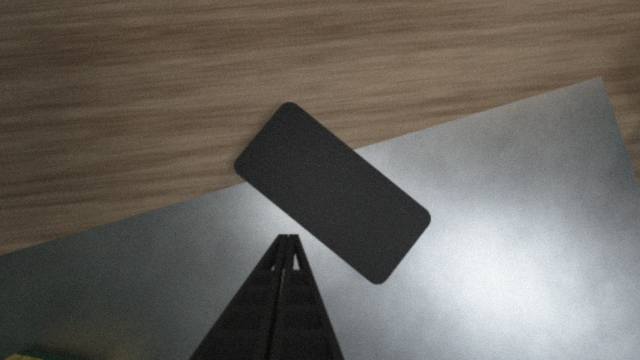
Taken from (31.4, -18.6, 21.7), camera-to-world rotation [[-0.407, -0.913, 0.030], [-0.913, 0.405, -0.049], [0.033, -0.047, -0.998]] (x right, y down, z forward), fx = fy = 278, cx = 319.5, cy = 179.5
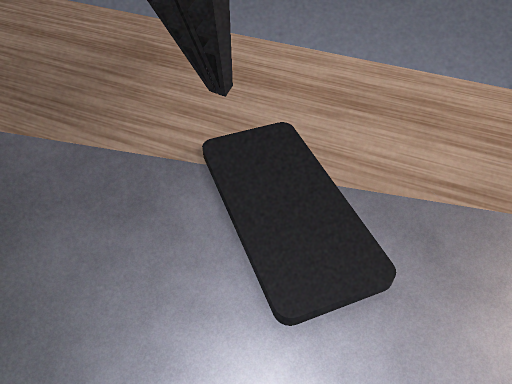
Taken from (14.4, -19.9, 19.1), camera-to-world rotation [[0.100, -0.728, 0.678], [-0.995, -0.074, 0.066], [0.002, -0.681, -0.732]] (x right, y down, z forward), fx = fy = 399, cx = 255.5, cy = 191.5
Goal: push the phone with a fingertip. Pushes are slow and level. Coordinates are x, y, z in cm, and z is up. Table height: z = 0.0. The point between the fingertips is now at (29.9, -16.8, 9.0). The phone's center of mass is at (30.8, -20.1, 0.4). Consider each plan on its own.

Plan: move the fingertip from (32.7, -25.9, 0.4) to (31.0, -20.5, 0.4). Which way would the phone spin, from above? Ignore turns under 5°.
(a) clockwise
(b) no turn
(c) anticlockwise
b

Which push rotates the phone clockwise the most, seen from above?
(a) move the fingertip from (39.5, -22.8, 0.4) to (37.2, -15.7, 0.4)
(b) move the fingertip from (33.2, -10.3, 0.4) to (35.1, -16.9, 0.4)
(b)
